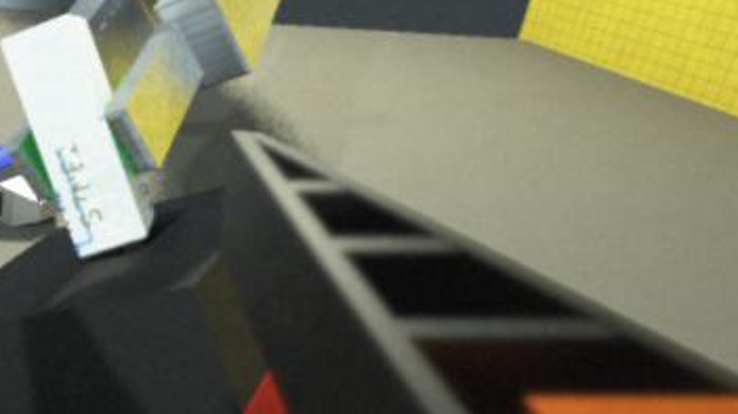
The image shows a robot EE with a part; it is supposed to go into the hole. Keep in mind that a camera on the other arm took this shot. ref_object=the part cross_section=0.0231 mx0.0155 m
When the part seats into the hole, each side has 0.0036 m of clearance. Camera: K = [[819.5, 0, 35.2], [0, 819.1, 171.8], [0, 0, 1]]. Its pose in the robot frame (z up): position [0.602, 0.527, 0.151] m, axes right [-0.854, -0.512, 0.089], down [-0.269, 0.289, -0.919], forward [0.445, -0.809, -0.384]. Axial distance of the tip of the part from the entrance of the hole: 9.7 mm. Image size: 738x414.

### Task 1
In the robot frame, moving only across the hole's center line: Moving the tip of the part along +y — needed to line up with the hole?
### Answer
No

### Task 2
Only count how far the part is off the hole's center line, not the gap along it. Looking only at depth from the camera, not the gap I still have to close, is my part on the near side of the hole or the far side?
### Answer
It's on the near side.

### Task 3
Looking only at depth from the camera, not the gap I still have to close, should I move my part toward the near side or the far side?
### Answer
Toward the far side.

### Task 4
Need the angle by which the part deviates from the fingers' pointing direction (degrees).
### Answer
69.7°

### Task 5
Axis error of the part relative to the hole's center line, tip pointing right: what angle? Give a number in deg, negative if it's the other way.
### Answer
-1.0

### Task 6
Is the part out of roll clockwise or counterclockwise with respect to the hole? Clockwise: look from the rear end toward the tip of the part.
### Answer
Counterclockwise

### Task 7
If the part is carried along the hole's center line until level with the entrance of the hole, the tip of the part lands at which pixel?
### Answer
(134, 274)

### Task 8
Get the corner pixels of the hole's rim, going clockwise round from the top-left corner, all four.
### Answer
(67, 265), (115, 227), (182, 211), (138, 250)

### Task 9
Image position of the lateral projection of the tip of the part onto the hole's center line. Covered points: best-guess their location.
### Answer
(113, 205)

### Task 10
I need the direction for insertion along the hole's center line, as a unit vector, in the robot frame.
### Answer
[-0.51, 0.00, -0.86]

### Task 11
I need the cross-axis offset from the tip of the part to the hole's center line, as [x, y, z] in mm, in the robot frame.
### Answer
[17.2, -35.2, -10.3]

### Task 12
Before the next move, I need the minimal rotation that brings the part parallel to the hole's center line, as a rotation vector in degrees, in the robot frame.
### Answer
[-2, 0, 1]

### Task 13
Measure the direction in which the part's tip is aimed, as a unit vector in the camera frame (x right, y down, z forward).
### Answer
[0.35, 0.94, 0.07]

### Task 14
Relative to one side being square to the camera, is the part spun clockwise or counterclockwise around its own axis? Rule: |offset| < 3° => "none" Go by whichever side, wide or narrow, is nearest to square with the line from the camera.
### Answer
Clockwise

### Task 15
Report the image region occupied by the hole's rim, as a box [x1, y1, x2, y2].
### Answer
[67, 211, 182, 265]

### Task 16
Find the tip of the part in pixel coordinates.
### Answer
(119, 235)

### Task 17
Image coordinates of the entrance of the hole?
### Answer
(126, 237)

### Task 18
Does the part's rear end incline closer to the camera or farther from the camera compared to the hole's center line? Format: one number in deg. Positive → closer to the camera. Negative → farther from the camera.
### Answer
-1.9

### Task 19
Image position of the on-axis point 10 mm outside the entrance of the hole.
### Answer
(113, 204)

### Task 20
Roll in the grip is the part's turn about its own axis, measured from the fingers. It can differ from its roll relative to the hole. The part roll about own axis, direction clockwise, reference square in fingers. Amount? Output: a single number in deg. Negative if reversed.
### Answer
-20.7

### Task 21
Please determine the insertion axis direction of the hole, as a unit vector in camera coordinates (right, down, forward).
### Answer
[0.36, 0.93, 0.10]

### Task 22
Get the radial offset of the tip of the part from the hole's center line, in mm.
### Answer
40.5 mm
